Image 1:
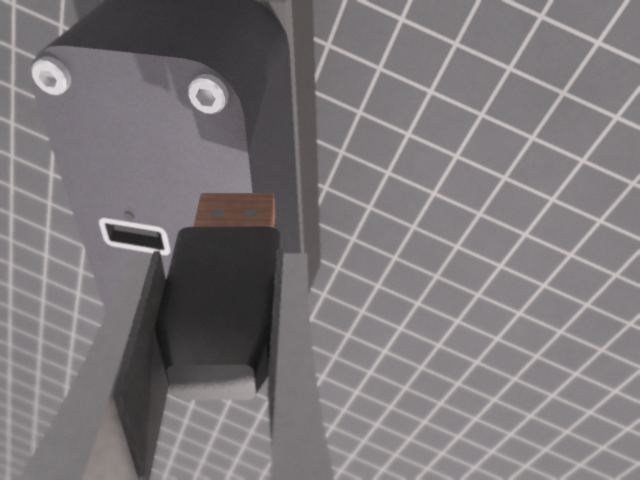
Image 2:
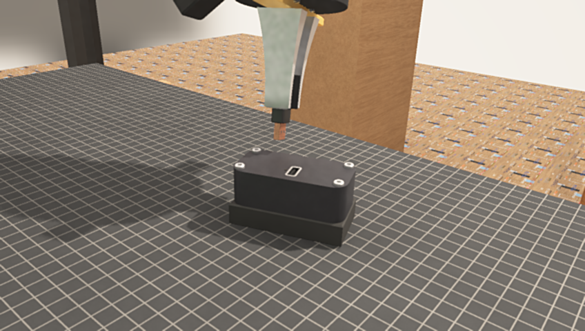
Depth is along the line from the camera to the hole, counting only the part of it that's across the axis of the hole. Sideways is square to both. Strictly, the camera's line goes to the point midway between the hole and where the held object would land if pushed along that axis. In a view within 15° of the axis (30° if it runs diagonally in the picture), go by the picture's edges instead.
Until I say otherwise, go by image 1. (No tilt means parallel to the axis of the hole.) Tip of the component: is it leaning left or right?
Left.

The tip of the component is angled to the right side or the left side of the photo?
It is angled to the left side.

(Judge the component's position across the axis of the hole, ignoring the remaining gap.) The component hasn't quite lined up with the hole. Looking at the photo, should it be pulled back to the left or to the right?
It should be pulled back to the left.

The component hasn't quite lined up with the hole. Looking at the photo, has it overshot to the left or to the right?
It has overshot to the right.

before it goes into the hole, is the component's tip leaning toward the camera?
no

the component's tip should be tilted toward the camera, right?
yes

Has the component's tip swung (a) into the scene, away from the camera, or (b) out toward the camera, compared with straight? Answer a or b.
a

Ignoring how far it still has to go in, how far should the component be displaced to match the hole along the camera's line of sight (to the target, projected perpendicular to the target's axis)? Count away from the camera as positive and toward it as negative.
+32.6 mm

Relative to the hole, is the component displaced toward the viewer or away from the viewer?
Toward the viewer
